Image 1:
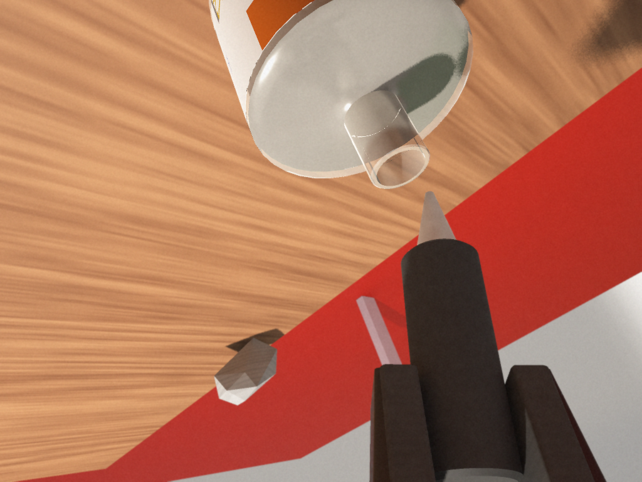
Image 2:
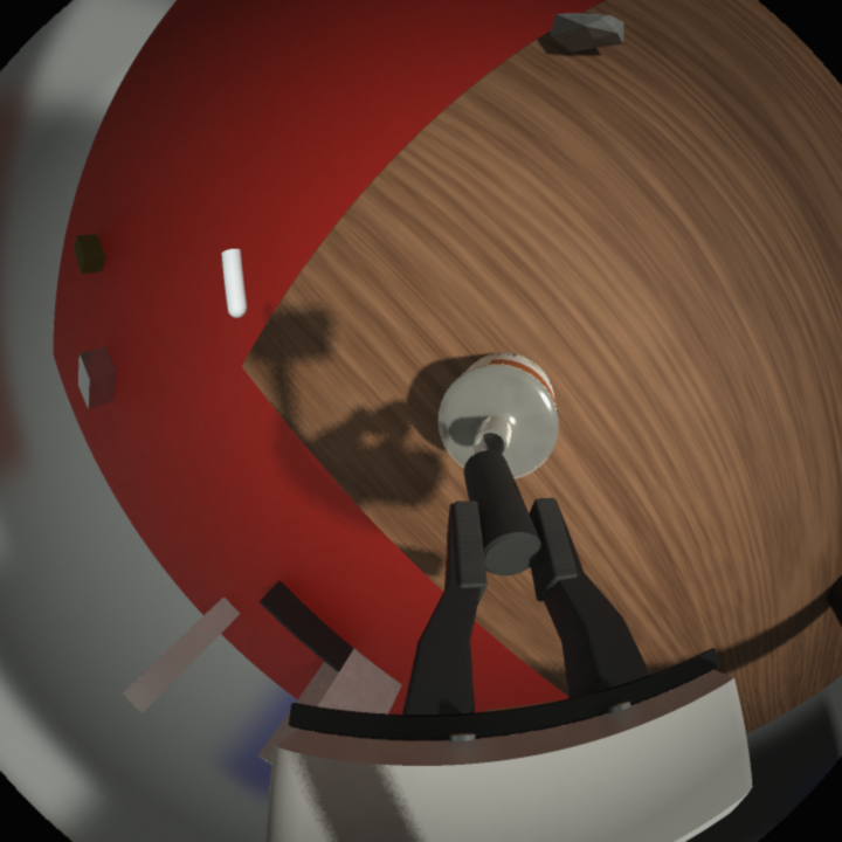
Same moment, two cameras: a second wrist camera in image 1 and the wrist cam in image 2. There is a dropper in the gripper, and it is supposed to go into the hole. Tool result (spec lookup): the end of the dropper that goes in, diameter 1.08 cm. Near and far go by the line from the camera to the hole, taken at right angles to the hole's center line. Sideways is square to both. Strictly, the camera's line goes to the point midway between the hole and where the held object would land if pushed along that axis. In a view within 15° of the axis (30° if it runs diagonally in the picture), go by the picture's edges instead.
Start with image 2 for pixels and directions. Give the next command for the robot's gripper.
Swing the dropper's back end 19° left, pivoting on its leading end. Shift the dropper 5.3 mm right and 1.5 mm farther from the camera. Then slide it straight in.
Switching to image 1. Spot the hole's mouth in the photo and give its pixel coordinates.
[400, 168]
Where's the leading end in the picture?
[429, 194]
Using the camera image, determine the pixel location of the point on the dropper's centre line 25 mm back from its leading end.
[442, 279]
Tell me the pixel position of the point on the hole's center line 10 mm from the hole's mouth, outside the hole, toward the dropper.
[417, 198]
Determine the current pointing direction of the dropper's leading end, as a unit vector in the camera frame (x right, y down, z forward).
[0.01, -0.82, 0.57]
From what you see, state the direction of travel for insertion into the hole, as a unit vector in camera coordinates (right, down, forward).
[-0.31, -0.81, 0.50]
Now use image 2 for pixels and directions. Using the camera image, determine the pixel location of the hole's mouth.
[490, 446]
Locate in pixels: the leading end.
[478, 446]
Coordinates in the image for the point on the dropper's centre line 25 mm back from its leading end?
[487, 476]
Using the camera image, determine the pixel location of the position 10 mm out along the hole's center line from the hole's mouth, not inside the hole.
[487, 455]
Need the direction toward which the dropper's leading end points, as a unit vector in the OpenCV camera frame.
[0.01, -0.40, 0.92]
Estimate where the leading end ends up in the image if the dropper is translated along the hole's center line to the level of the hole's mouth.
[480, 439]
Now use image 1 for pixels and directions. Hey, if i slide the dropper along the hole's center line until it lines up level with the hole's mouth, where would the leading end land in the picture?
[416, 171]
